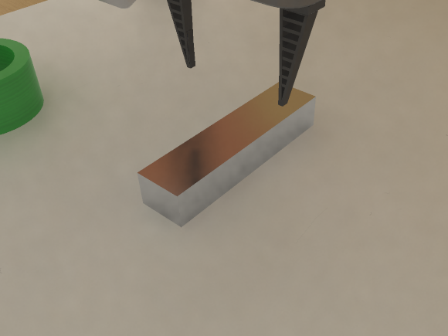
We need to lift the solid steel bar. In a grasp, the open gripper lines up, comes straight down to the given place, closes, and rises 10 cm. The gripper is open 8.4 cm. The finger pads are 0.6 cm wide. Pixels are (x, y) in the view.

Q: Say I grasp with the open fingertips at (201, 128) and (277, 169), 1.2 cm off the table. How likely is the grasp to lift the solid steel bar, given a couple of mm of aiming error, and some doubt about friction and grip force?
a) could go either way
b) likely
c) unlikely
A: a
